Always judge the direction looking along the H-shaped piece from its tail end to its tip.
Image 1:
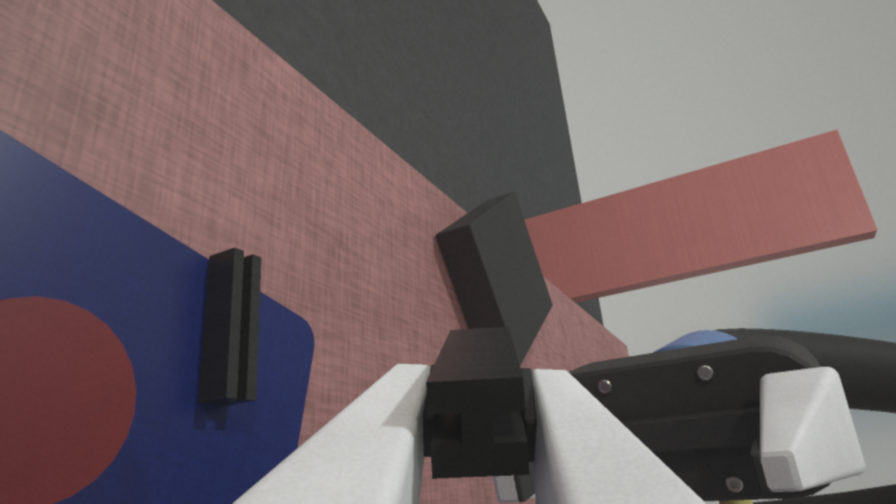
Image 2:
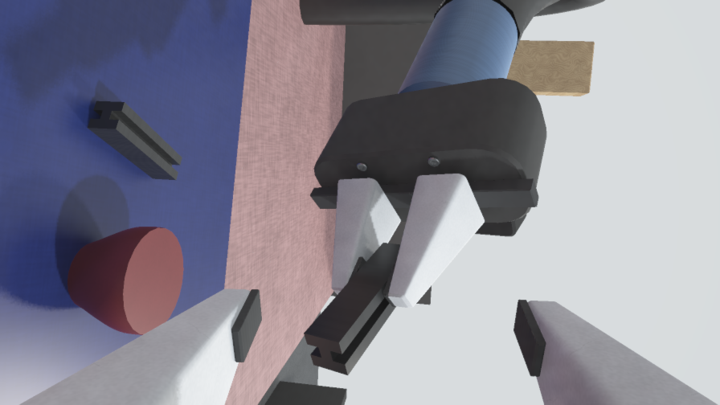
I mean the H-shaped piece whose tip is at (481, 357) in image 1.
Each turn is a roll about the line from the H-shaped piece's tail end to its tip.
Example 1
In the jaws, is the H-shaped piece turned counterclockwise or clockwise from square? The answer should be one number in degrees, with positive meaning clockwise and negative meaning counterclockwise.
-5.3
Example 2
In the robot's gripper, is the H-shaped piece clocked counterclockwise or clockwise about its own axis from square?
Counterclockwise
